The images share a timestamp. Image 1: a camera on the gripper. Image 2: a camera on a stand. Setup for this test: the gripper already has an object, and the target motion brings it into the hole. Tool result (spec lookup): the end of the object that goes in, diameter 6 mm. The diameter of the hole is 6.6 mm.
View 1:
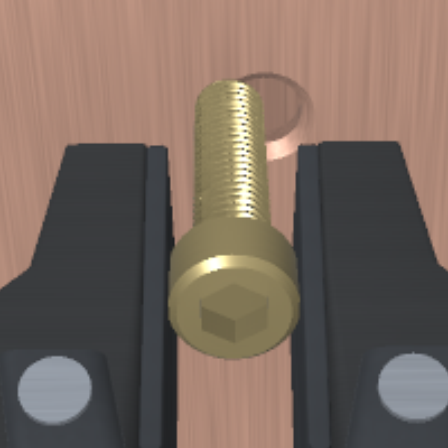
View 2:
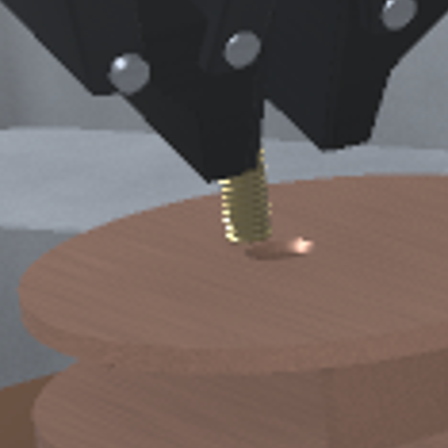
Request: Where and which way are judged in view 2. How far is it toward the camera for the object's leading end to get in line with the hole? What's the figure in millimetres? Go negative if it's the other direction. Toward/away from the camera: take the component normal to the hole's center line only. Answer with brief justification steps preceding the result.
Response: View 2: tip at [249, 237], hole at [280, 249]
View 1: tip at [228, 108], hole at [263, 117]
Let g be the gap along the axis, d the offset away from view 2's camera, and s the offset to the right in view 2
s ≈ -3.7 mm
In view 2 it looks 2.0 mm out along the axis: 0.96 g + 0.27 d = 2.0
In view 1 it looks -0.9 mm out along the axis: 0.52 g - 0.73 d + 0.45 s = -0.9
Solving: g = 2.0 mm, d = 0.4 mm
Final answer: 0.4

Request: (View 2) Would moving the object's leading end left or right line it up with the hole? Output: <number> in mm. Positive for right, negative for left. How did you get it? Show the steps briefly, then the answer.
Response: Tip at [249, 237], hole at [280, 249]
Gap along the axis ≈ 1.9 mm
Pushed straight in, it lands at [250, 252]
Its miss has a component of 29.4 px left
Scale that way ≈ 7.98 px/mm
Offset = 29.4 / 7.98 = 3.7 mm
Final answer: 3.7
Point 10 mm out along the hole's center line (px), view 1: [266, 181]
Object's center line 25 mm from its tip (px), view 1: [233, 285]
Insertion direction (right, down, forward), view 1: [0.00, -0.61, 0.79]
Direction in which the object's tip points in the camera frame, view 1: [-0.01, -0.60, 0.80]
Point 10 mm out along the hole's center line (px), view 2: [272, 172]
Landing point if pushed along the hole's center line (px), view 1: [228, 96]

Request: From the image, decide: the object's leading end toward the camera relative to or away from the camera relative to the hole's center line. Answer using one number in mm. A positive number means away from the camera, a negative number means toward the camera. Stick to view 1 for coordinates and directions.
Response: -2.2
